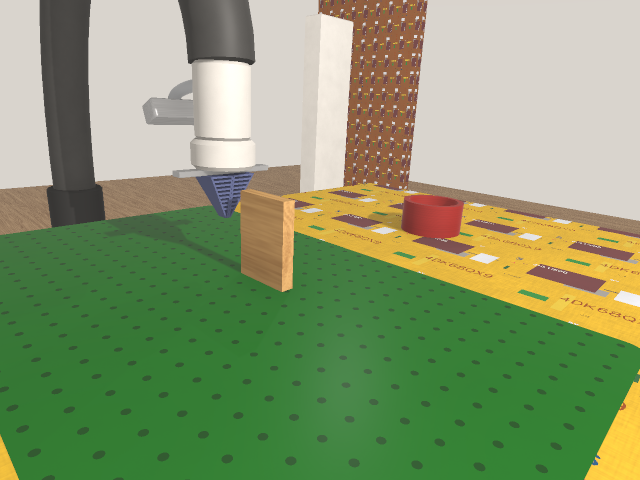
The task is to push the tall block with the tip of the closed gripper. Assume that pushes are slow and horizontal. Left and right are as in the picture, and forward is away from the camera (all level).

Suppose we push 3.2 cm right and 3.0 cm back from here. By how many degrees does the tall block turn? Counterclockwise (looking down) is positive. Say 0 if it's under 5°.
0
